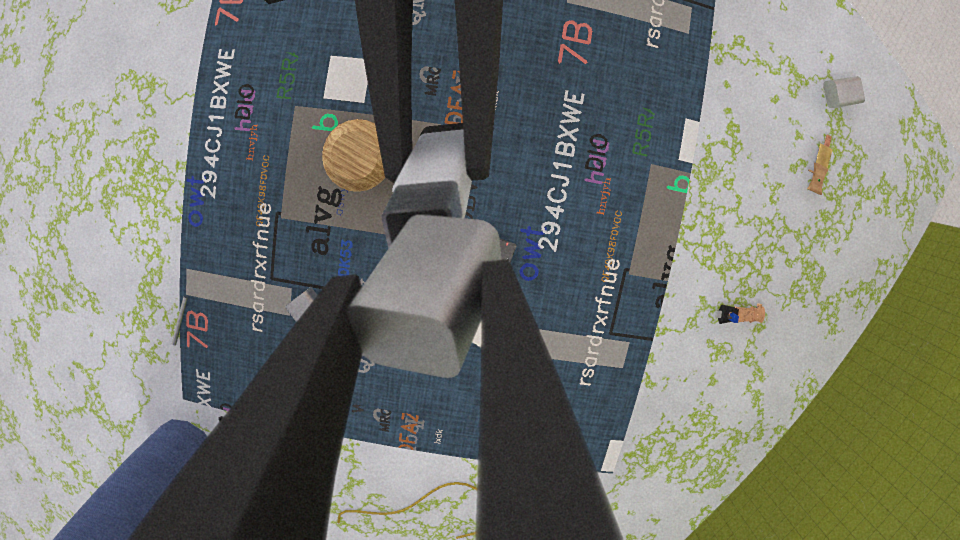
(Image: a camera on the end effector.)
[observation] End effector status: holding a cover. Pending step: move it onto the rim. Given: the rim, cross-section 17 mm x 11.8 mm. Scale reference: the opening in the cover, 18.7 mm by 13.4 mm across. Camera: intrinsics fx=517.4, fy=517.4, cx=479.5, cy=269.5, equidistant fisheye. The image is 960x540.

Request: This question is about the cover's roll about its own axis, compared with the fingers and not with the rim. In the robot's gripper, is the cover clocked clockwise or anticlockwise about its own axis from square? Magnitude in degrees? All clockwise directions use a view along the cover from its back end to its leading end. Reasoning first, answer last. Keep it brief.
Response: Across its leading end, its midline runs from [411, 242] to [501, 251]
Square in the fingers, that would run from [411, 242] to [501, 251]
So it's rolled about 0°
Answer: 0 degrees
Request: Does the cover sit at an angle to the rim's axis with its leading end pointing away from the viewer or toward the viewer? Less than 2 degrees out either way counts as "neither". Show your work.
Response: If it were straight, the cover would be seen about 31° from end-on
It's seen about 43° from end-on
Its back end leans 43 - 31 = 12° away from the viewer, so its leading end points toward the viewer
Answer: Toward
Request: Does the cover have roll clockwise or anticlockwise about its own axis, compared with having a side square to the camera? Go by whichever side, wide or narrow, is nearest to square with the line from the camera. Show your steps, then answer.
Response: Across its leading end, its midline runs from [411, 242] to [501, 251]
Square to the camera, that would run from [412, 223] to [496, 270]
So it's rolled about 30° anticlockwise
Answer: Anticlockwise
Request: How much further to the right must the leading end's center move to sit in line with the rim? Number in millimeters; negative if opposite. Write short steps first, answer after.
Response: Leading end at [454, 247], rim at [418, 230]
Gap along the axis ≈ 4.3 mm
Pushed straight on, it lands at [456, 238]
Its miss has a component of 38.4 px to the right
Scale that way ≈ 4.19 px/mm
Offset = 38.4 / 4.19 = 9.2 mm
Answer: -9.2
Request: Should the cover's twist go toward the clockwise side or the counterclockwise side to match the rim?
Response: counterclockwise
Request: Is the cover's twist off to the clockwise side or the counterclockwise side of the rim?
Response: clockwise
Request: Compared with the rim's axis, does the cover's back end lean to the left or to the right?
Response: Left
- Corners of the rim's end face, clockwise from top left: [380, 211], [450, 205], [457, 249], [389, 254]
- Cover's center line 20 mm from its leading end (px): [422, 305]
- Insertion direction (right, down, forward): [0.06, -0.54, 0.84]
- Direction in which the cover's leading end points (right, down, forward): [0.30, -0.63, 0.72]
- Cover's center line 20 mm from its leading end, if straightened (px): [444, 297]
